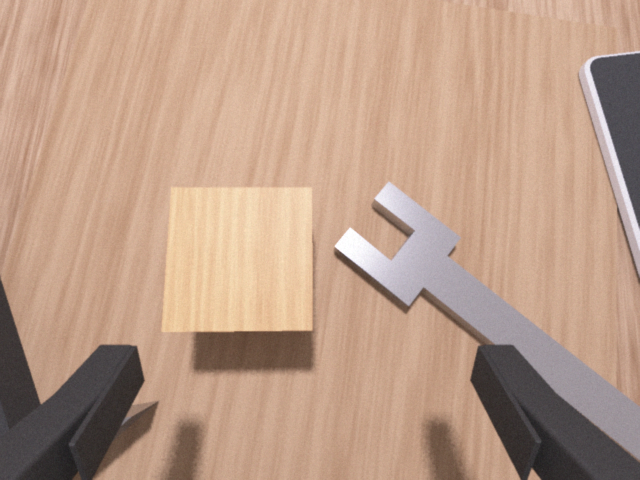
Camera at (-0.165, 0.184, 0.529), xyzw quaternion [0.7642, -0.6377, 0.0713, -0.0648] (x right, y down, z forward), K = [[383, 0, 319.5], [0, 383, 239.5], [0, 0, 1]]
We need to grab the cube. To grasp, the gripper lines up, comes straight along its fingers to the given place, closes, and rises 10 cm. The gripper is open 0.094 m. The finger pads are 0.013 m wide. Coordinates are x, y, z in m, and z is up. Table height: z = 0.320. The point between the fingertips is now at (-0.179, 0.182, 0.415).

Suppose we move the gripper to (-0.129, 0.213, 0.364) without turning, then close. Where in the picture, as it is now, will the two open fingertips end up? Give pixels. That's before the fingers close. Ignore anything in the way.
(150, 218) and (365, 220)

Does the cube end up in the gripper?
Yes.

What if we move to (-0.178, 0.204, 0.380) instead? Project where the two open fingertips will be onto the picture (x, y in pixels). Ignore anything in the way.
(123, 337) and (375, 337)

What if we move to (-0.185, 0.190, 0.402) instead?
(127, 372) and (425, 372)
